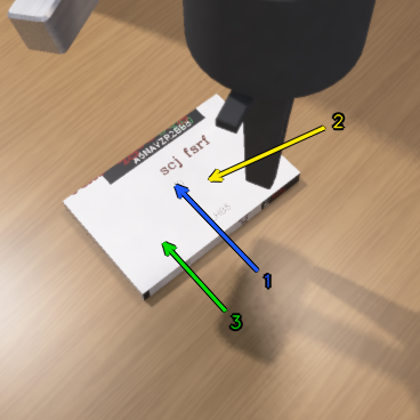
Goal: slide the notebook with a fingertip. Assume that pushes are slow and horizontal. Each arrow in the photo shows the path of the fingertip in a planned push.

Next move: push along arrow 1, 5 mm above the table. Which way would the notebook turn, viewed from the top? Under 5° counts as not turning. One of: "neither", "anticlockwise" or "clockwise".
neither
